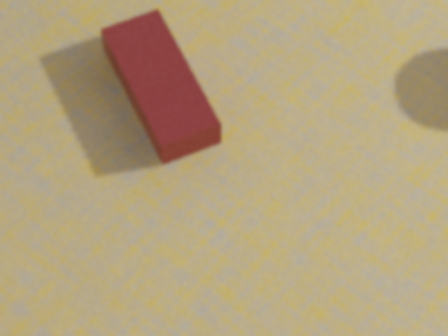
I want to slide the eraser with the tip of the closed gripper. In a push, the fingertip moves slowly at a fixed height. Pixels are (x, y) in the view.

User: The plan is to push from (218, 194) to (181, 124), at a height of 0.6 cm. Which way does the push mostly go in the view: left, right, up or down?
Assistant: up

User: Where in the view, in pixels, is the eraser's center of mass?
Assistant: (160, 85)

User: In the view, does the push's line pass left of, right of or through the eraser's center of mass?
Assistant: Through it

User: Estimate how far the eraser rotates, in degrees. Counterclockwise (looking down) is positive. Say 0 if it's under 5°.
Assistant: 0
